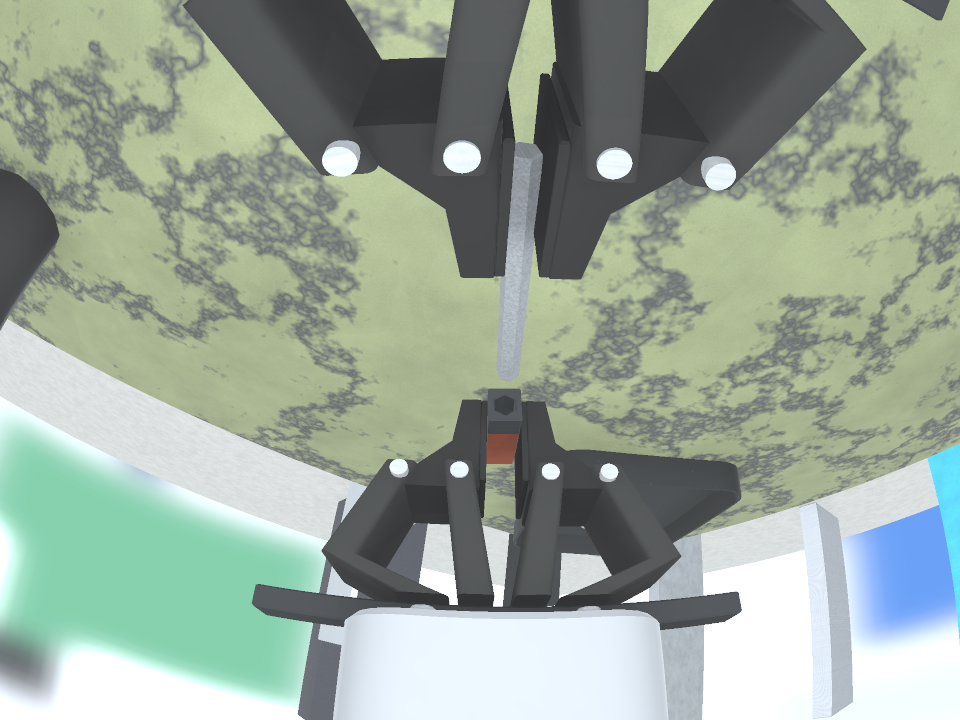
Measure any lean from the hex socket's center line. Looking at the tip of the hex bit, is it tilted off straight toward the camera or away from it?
Away

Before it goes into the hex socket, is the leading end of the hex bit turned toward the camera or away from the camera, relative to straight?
away

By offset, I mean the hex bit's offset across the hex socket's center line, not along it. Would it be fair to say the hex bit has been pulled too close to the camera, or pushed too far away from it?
pushed

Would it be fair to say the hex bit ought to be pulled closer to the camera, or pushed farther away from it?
pulled

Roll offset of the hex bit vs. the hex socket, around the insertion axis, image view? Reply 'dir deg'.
ccw 16
